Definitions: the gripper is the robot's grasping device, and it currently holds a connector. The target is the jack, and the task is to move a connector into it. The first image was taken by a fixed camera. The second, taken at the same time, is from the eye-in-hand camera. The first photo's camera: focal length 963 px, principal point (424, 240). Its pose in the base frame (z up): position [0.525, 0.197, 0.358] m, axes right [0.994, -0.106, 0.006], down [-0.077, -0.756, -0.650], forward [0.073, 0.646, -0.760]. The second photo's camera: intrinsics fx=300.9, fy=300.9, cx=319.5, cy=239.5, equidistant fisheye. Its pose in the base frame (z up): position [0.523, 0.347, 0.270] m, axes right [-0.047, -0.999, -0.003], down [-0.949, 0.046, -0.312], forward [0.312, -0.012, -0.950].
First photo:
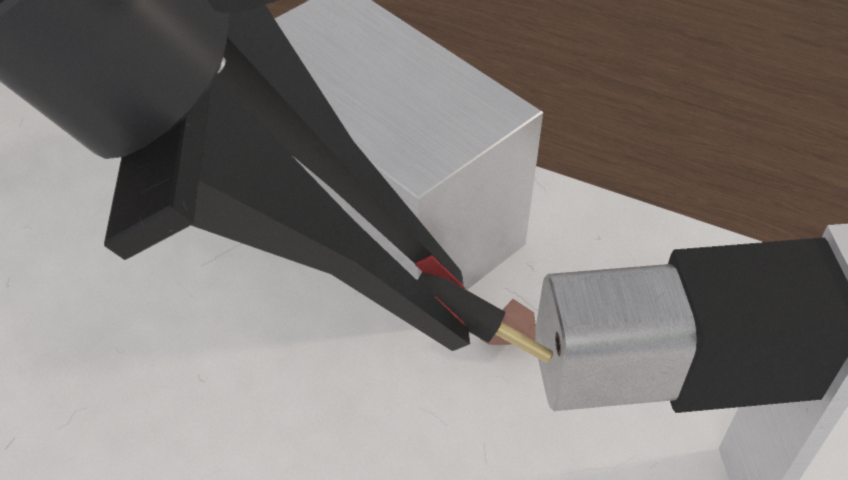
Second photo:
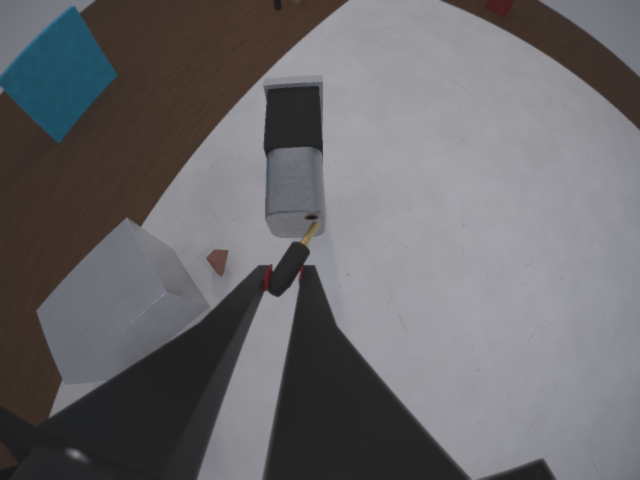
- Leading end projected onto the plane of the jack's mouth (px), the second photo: (316, 219)
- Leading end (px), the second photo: (316, 223)
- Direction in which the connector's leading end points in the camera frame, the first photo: [0.87, 0.49, 0.01]
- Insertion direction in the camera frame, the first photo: [0.99, -0.08, 0.07]
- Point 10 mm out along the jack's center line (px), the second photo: (312, 236)
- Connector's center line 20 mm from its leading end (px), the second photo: (298, 251)
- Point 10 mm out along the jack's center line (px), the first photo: (523, 346)
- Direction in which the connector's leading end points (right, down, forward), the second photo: [0.42, -0.71, 0.57]

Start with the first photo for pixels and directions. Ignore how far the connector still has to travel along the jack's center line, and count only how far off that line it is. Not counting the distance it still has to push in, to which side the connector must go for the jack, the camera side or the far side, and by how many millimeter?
To the camera side, 1.3 mm.
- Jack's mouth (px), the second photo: (311, 217)
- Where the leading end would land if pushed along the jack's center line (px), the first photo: (558, 357)
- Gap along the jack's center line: 2.3 mm

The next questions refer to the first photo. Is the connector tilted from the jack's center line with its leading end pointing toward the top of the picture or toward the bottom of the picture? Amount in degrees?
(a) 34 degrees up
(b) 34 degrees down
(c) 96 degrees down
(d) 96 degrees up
b

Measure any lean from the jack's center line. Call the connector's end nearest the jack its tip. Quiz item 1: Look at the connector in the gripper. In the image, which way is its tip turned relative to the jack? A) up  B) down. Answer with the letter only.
B
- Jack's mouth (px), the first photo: (558, 344)
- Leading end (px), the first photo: (550, 357)
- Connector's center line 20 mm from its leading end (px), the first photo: (490, 323)

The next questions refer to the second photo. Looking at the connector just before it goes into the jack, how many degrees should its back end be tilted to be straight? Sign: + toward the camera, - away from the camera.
-21°

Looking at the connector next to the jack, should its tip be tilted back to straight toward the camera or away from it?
Its tip should be tilted back toward the camera.
